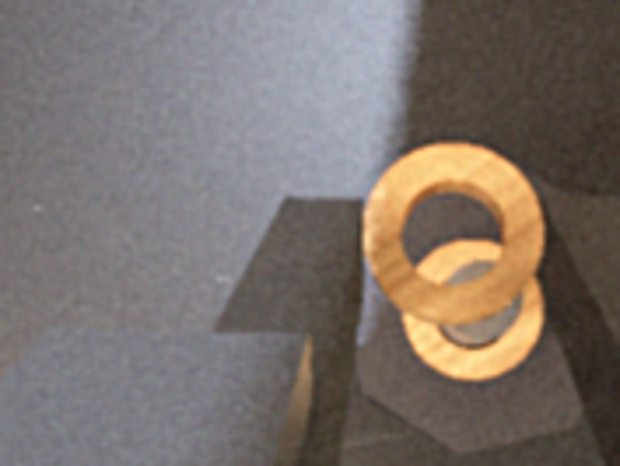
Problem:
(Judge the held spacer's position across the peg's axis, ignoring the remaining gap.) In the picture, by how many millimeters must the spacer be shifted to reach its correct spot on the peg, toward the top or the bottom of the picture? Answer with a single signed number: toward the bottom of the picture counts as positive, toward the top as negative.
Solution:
+9 mm
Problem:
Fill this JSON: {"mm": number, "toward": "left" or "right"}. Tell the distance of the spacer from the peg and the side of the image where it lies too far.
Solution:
{"mm": 6, "toward": "left"}
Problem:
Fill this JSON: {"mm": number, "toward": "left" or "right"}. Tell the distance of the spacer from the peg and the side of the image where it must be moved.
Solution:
{"mm": 6, "toward": "right"}
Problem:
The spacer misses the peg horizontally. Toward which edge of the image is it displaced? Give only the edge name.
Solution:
left
